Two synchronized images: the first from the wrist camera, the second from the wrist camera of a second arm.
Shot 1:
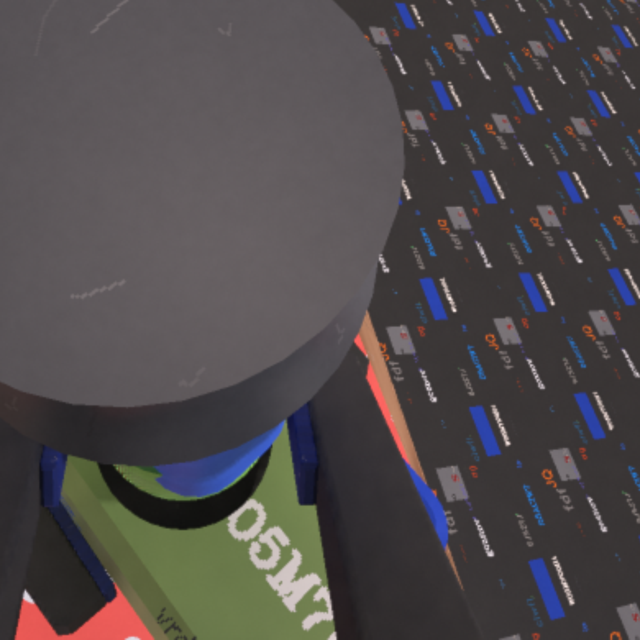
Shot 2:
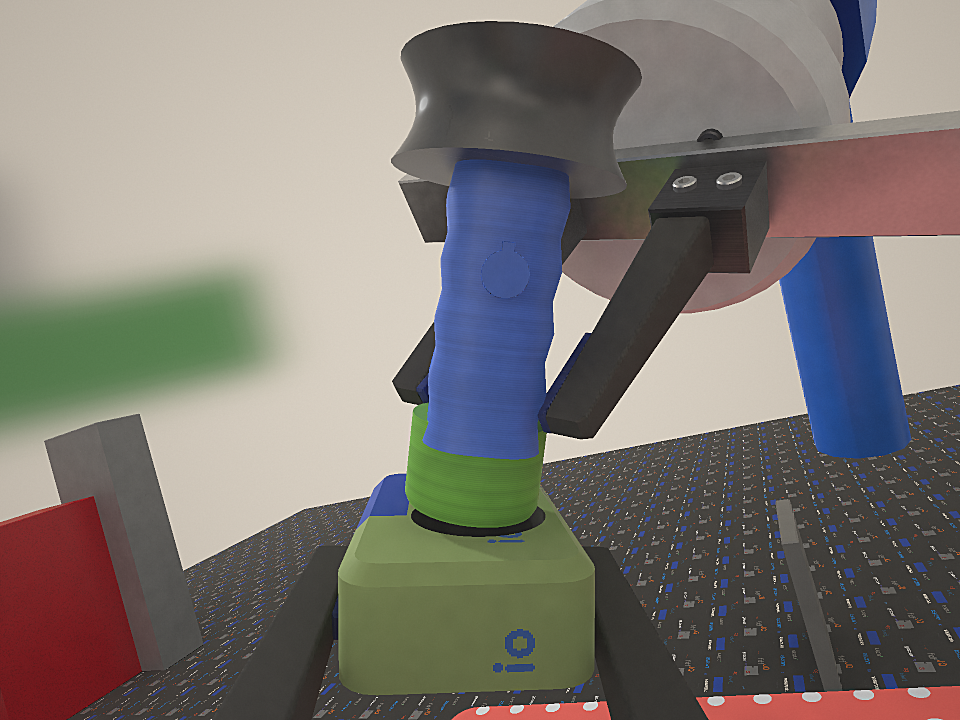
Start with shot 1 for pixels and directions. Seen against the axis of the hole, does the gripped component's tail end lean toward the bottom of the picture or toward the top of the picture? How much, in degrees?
0.1 degrees up
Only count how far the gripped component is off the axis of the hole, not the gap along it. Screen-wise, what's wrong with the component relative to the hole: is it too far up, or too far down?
It's too far up on the screen.
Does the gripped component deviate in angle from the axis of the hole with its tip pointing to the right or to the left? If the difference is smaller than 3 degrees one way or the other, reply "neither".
right
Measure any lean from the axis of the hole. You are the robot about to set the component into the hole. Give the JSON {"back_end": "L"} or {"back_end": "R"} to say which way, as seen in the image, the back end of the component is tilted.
{"back_end": "L"}
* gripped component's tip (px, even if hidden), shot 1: (186, 406)
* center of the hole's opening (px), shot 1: (184, 430)
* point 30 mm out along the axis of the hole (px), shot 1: (211, 352)
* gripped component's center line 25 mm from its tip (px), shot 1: (174, 338)
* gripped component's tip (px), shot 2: (470, 500)
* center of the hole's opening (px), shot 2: (478, 513)
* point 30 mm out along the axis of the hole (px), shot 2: (478, 331)
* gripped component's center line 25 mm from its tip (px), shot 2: (488, 348)
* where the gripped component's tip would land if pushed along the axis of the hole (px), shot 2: (470, 516)
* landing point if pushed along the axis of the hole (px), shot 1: (184, 412)
